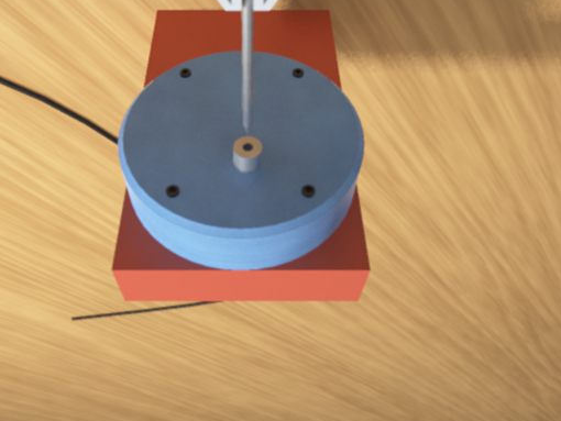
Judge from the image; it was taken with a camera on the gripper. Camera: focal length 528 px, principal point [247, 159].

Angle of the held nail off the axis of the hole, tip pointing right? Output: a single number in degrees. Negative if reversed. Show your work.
Tip at [247, 133]
30 mm back along its center line: [247, 52]
If it were straight, that would be at [247, 52]
The difference has a component of 0.1 px left
At about 4.07 px/mm, that's 0.1 / 4.07 = 0.0 mm
Its back end leans asin(0.0 / 30) = 0° that way
Answer: 0

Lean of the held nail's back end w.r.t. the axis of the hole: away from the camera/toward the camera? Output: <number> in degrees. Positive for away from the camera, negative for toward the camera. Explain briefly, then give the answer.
If it were straight, the held nail would be seen about 41° from end-on
It's seen about 41° from end-on
Its back end leans 41 - 41 = 0°
Answer: 0

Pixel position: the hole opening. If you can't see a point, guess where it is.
[247, 147]

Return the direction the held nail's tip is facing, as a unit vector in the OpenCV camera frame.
[0.00, 0.62, 0.79]

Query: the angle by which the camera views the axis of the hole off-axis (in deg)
40 deg

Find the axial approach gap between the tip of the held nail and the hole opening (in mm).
6.5 mm

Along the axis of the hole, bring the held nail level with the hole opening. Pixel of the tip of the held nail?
[247, 147]
